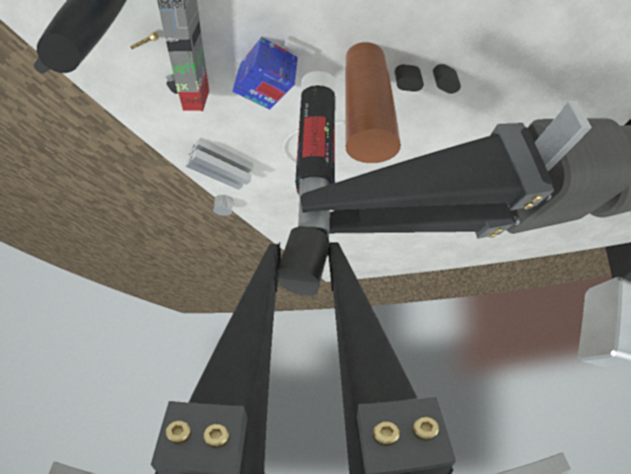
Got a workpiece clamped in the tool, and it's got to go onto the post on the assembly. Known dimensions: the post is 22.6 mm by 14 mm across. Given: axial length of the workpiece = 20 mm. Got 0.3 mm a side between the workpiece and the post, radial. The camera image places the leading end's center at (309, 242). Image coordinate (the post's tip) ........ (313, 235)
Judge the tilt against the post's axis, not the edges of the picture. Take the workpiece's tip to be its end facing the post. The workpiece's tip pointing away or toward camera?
away
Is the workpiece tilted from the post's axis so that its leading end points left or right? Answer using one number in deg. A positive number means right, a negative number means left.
+13
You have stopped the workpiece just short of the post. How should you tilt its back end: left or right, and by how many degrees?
Right, 13°
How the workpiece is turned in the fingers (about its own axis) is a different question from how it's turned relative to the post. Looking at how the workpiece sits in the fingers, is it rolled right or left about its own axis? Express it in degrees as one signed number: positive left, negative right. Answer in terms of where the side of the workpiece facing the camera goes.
-2
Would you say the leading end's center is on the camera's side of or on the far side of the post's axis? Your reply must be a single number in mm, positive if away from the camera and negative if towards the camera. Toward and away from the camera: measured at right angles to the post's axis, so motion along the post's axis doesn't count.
-1
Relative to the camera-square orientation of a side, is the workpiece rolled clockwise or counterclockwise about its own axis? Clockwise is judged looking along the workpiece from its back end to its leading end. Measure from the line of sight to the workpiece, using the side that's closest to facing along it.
Counterclockwise
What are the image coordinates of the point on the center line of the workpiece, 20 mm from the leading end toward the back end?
(297, 282)
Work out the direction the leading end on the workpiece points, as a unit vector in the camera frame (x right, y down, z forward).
[0.23, -0.83, 0.51]
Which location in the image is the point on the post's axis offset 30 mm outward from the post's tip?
(311, 301)
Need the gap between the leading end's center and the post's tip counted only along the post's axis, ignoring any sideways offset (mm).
4 mm
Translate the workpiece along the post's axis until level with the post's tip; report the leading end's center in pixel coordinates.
(309, 235)
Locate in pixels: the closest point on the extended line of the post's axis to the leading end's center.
(313, 243)
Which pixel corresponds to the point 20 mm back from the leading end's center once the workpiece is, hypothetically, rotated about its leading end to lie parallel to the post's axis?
(308, 286)
